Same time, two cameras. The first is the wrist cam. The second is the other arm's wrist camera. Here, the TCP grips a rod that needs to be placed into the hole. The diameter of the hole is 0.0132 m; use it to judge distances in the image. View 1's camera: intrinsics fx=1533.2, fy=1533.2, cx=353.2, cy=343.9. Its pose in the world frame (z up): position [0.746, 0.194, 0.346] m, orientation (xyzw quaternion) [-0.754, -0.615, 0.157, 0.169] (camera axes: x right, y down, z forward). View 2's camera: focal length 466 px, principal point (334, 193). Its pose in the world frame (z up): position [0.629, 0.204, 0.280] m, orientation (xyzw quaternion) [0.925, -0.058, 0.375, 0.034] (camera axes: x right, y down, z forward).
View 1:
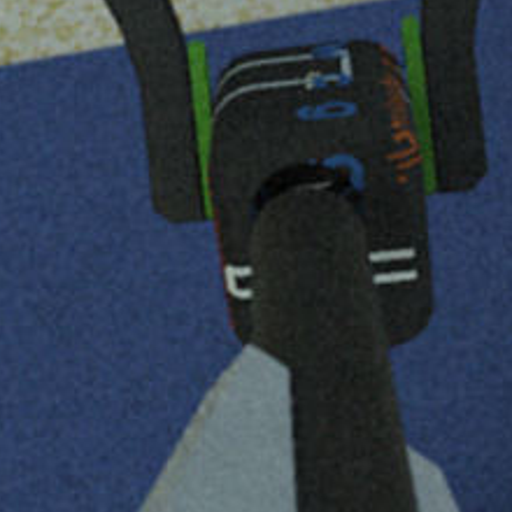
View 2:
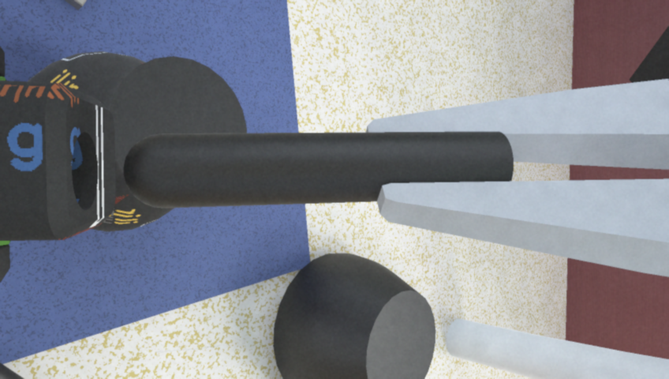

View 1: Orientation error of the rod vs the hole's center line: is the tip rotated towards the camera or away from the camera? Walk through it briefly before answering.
If it were straight, the rod would be seen about 25° from end-on
It's seen about 23° from end-on
Its tail end leans 25 - 23 = 2° towards the camera, so its tip points away from the camera
So: Away
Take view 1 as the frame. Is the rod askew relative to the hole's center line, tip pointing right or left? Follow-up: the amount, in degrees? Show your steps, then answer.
Tip at (305, 223)
50 mm back along its center line: (332, 465)
If it were straight, that would be at (315, 482)
The difference has a component of 17.9 px right
At about 12.15 px/mm, that's 17.9 / 12.15 = 1.5 mm
Its tail end leans asin(1.5 / 50) = 2° that way, so its tip points left
So: Left, 2 degrees
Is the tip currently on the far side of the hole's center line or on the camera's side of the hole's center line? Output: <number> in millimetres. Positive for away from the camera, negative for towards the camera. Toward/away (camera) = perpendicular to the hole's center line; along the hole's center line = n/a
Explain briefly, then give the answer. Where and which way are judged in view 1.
View 1: tip at (305, 223), hole at (307, 215)
View 2: tip at (125, 171), hole at (86, 171)
Let g be the gap along the axis, d the offset away from view 1's camera, and s the offset to the right in view 1
s ≈ -0.2 mm
In view 1 it looks 0.9 mm out along the axis: 0.42 g + 0.91 d = 0.9
In view 2 it looks 5.8 mm out along the axis: 0.95 g + 0.3 d + 0.02 s = 5.8
Solving: g = 6.8 mm, d = -2.1 mm
So: -2.1
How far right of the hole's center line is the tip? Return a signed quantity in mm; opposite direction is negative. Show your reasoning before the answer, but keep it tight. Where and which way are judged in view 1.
Tip at (305, 223), hole at (307, 215)
Gap along the axis ≈ 6.8 mm
Pushed straight in, it lands at (304, 198)
Its miss has a component of 1.4 px left
Scale that way ≈ 8.7 px/mm
Offset = 1.4 / 8.7 = 0.2 mm
So: -0.2
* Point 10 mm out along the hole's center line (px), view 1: (308, 254)
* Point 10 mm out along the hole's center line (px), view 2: (148, 171)
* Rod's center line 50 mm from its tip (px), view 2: (412, 166)
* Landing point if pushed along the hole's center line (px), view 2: (81, 171)
